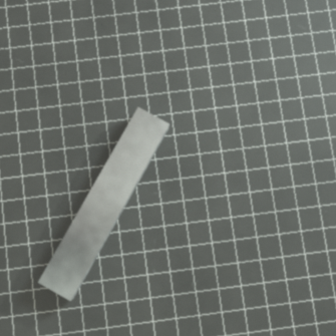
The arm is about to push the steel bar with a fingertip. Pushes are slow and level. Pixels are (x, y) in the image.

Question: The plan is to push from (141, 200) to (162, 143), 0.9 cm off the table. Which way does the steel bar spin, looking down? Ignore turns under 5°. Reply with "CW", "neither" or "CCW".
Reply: neither
